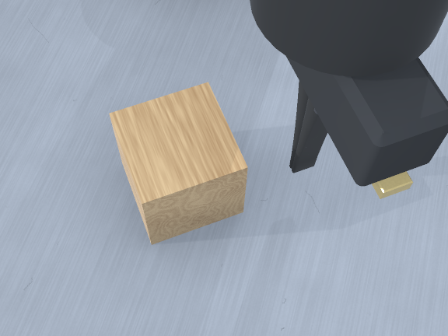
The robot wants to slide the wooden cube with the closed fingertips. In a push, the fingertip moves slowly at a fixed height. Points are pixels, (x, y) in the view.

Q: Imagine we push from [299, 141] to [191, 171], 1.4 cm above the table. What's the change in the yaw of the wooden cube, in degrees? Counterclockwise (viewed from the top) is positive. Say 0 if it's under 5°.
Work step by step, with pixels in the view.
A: In the view, it goes mostly left.
The center of mass is at [179, 165]. Projected to the push's height, it's at [180, 175].
The push's line passes through the center of mass.
Pushing left, through the center of mass, slides it with almost no turn.
Answer: 0
